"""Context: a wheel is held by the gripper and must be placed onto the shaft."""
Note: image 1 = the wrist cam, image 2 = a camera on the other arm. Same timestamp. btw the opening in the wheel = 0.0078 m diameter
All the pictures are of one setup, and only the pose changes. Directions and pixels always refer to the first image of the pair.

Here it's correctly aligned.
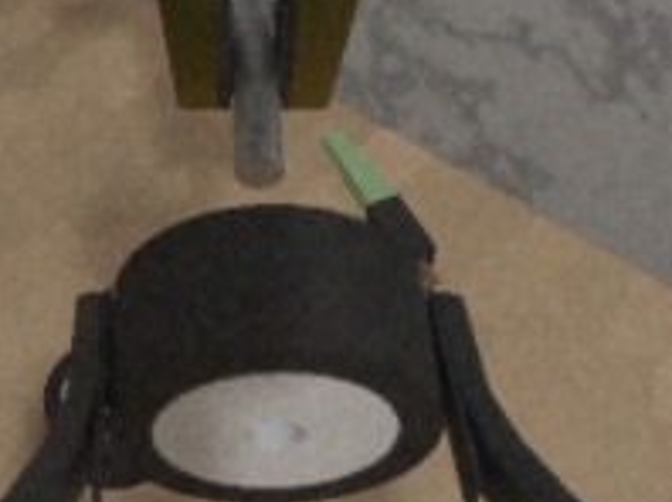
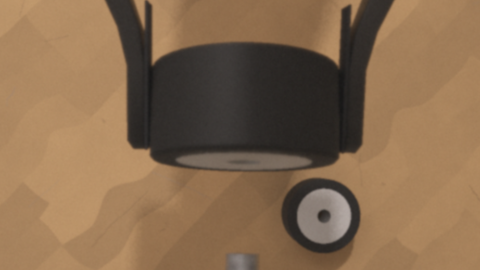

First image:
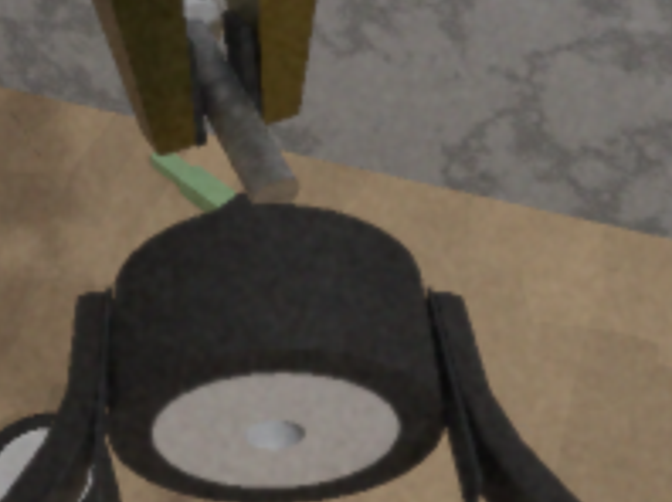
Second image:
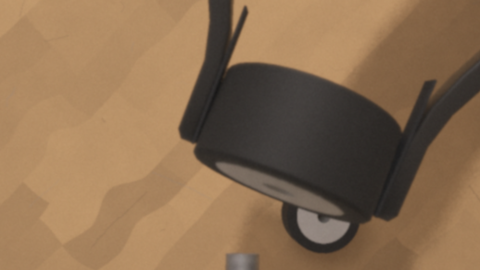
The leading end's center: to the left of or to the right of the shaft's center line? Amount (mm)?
7.6 mm left

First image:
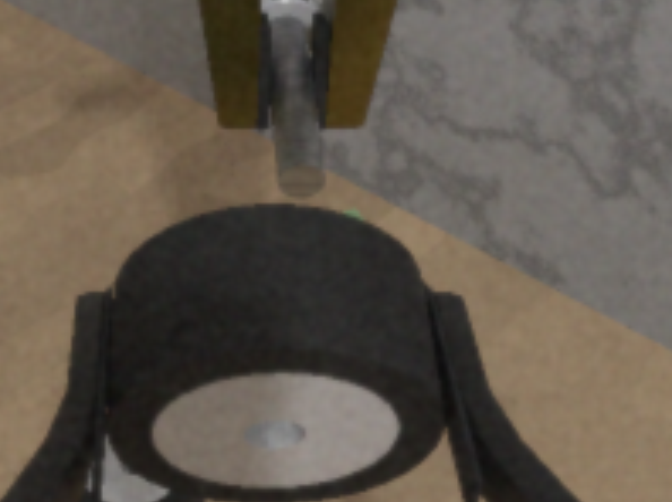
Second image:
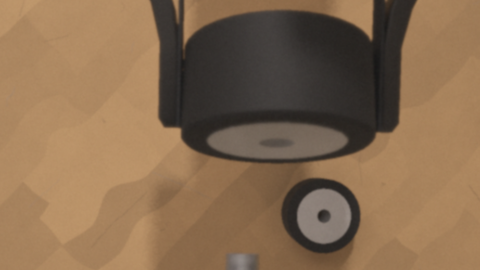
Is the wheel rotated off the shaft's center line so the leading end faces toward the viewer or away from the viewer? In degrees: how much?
6° toward
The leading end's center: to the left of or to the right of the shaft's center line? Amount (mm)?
6.5 mm left

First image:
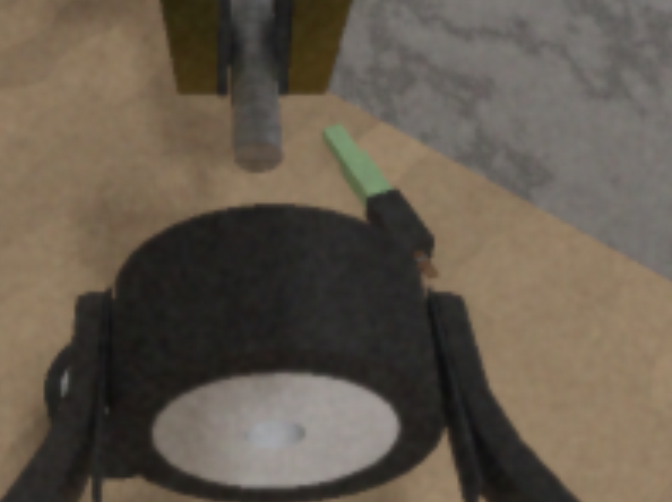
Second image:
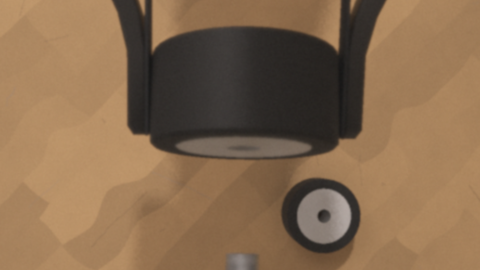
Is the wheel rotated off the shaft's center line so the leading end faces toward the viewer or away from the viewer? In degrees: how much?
0°
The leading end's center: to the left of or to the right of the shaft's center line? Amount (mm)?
0.1 mm right

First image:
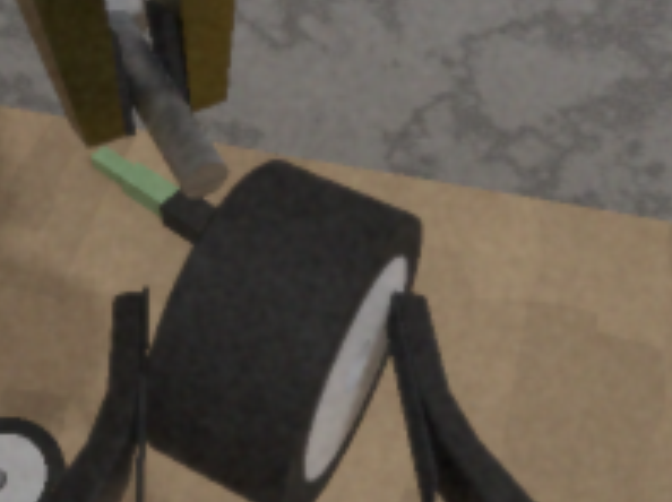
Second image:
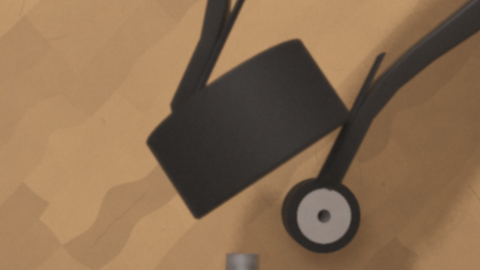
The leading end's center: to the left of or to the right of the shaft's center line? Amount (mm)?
7.1 mm left
